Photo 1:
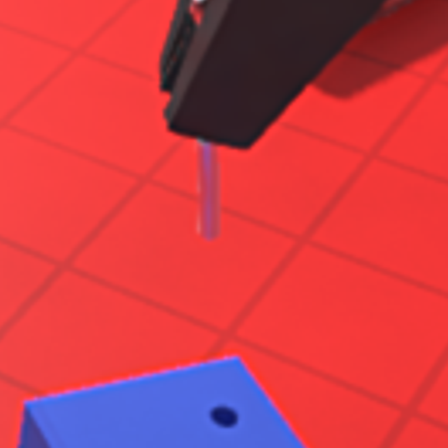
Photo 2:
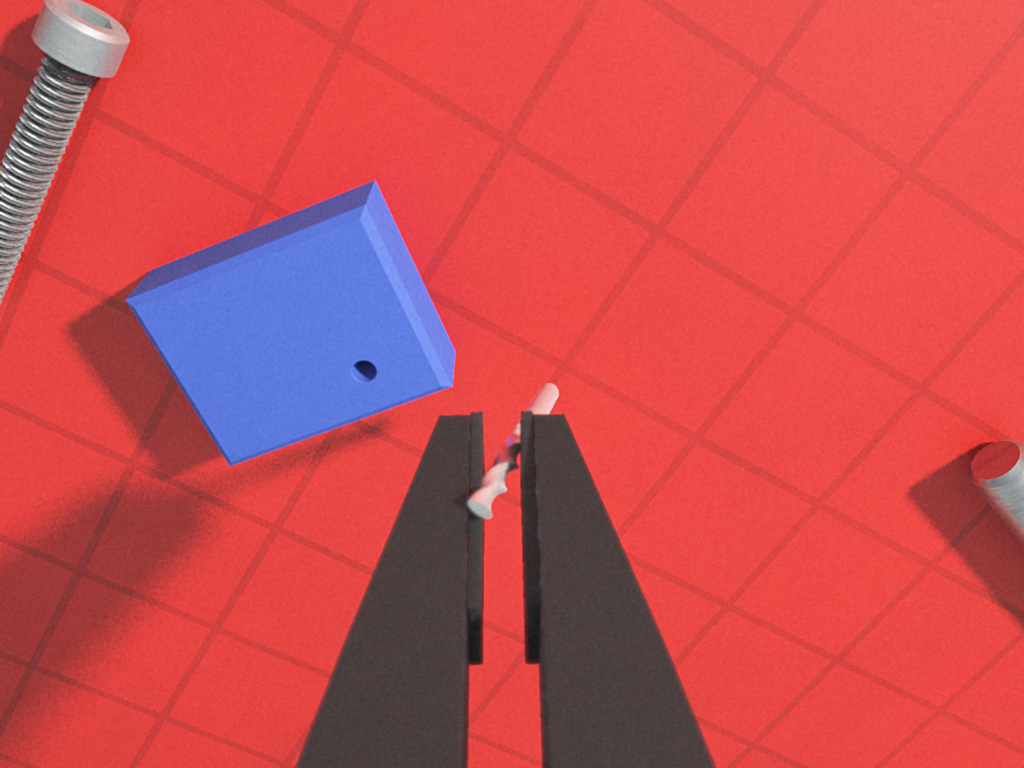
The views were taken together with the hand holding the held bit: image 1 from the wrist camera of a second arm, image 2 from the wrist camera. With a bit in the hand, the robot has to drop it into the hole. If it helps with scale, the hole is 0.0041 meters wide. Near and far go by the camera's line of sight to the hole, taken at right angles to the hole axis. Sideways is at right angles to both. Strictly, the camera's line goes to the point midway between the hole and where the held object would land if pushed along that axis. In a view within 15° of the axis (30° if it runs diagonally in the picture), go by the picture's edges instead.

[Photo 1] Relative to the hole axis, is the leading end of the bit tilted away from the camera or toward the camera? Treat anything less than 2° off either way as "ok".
away

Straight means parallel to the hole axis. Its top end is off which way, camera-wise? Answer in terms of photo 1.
Toward the camera.

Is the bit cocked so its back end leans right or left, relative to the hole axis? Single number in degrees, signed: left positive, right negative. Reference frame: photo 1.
9

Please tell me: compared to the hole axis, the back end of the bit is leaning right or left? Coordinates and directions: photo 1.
left

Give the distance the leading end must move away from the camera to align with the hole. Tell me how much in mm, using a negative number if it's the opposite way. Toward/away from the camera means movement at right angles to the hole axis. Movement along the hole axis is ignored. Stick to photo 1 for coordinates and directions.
-29
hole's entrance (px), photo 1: [225, 416]
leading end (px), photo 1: [210, 233]
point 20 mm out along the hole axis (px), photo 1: [253, 313]
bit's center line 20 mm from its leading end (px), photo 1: [207, 146]
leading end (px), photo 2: [549, 392]
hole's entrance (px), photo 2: [364, 371]
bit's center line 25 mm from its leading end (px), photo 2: [520, 440]
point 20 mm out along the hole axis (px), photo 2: [348, 431]
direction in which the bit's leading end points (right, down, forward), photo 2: [0.19, -0.26, 0.95]
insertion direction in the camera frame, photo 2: [-0.01, -0.47, 0.88]
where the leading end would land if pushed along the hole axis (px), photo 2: [546, 366]
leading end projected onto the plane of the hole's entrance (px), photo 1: [199, 278]
